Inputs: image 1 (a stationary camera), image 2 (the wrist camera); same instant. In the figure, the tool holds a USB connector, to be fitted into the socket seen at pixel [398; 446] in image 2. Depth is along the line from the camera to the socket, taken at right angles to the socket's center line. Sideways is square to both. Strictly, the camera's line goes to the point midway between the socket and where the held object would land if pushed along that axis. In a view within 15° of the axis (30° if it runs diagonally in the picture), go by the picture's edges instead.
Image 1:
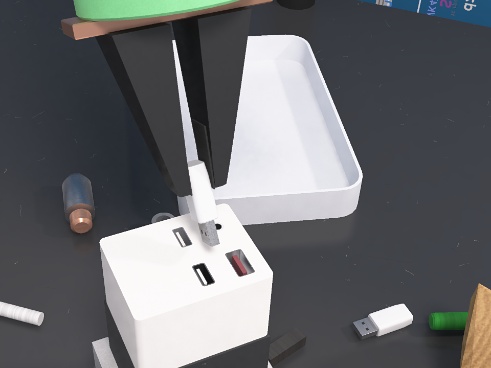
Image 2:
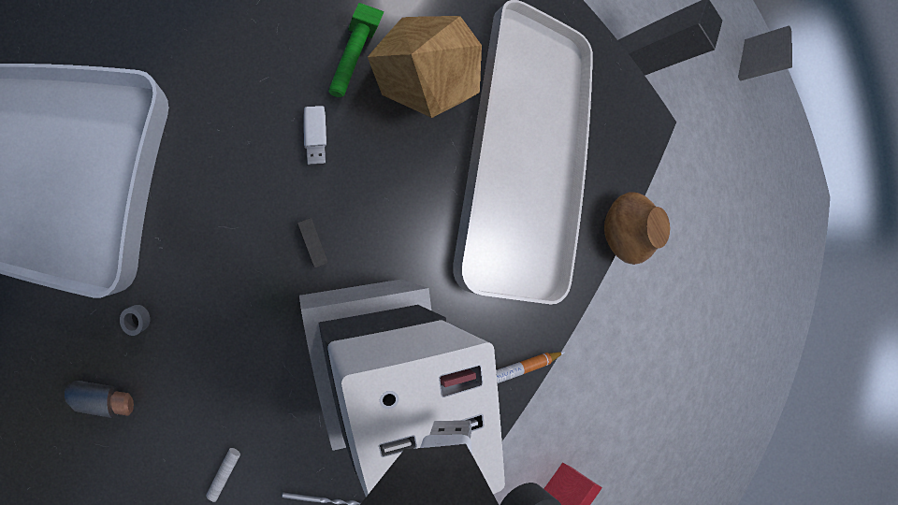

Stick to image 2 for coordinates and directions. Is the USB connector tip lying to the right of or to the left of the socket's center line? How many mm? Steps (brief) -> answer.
Tip at (452, 425), socket at (398, 446)
Gap along the axis ≈ 9.3 mm
Pushed straight in, it lands at (442, 414)
Its miss has a component of 54.1 px to the right
Scale that way ≈ 2.87 px/mm
Offset = 54.1 / 2.87 = 18.9 mm
Final answer: right, 18.9 mm

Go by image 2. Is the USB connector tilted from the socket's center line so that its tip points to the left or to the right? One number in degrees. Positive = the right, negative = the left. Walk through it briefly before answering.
Tip at (452, 425)
10 mm back along its center line: (448, 443)
If it were straight, that would be at (466, 439)
The difference has a component of 16.0 px to the left
At about 3.26 px/mm, that's 16.0 / 3.26 = 4.9 mm
Its back end leans asin(4.9 / 10) = 29° that way, so its tip points to the right
Final answer: 29
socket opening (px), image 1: (182, 237)
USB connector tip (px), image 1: (211, 243)
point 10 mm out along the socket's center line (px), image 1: (182, 222)
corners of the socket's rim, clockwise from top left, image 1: (172, 230), (182, 227), (191, 244), (182, 247)
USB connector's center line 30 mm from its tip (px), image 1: (195, 181)
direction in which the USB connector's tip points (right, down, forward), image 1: [0.22, 0.95, 0.23]
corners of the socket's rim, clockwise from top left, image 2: (379, 444), (414, 435), (416, 447), (382, 456)
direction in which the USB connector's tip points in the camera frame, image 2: [0.13, -0.13, 0.98]
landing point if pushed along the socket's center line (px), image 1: (211, 256)

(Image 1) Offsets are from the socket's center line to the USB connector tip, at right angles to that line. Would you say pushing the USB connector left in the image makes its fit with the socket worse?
No

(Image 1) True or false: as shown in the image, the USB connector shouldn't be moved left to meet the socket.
False

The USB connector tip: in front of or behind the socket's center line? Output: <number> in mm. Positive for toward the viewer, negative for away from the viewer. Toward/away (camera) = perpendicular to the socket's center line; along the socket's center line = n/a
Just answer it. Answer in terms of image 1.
13.1

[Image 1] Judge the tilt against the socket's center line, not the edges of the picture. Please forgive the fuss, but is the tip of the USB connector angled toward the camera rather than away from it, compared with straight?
Yes

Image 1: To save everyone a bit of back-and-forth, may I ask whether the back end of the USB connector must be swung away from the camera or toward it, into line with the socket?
Toward
